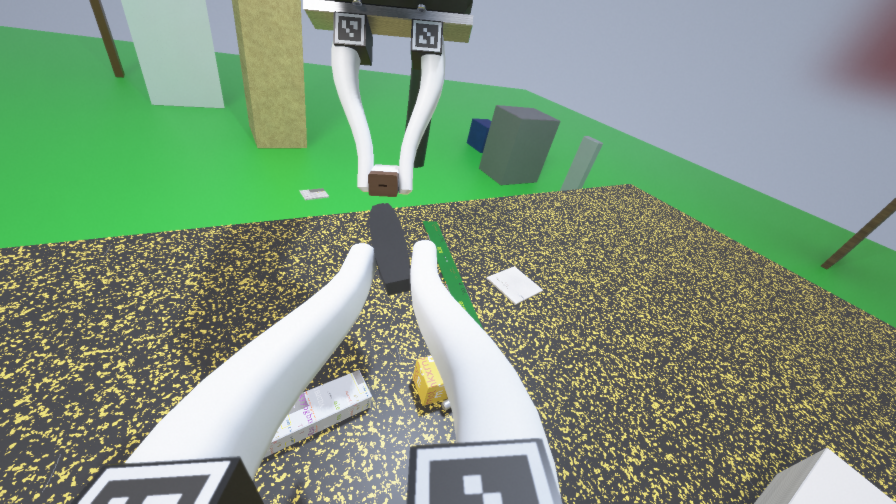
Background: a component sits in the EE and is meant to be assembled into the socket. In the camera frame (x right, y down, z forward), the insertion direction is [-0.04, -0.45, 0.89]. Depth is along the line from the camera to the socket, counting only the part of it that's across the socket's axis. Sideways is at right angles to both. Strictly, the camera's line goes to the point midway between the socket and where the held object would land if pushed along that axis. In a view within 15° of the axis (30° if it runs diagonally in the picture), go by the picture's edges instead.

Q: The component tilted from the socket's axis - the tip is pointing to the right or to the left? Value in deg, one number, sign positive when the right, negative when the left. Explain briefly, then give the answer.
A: Tip at (380, 204)
50 mm back along its center line: (390, 249)
If it were straight, that would be at (359, 250)
The difference has a component of 27.7 px to the right
At about 2.91 px/mm, that's 27.7 / 2.91 = 9.5 mm
Its tail end leans asin(9.5 / 50) = 11° that way, so its tip points to the left
So: -11
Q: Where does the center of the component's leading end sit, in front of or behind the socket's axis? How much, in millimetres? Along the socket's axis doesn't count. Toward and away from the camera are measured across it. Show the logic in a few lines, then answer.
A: Tip at (380, 204), socket at (382, 185)
Gap along the axis ≈ 26.7 mm
Pushed straight in, it lands at (386, 188)
Its miss has a component of 0.7 px away from the viewer
Scale that way ≈ 1.74 px/mm
Offset = 0.7 / 1.74 = 0.4 mm
So: Behind, 0.4 mm
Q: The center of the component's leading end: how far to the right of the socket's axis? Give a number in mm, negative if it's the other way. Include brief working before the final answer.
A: Tip at (380, 204), socket at (382, 185)
Gap along the axis ≈ 26.7 mm
Pushed straight in, it lands at (386, 188)
Its miss has a component of 5.0 px to the right
Scale that way ≈ 1.87 px/mm
Offset = 5.0 / 1.87 = 2.7 mm
So: 2.7
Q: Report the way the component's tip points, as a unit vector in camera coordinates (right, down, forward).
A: [-0.25, -0.45, 0.86]
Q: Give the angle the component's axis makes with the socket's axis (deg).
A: 12°
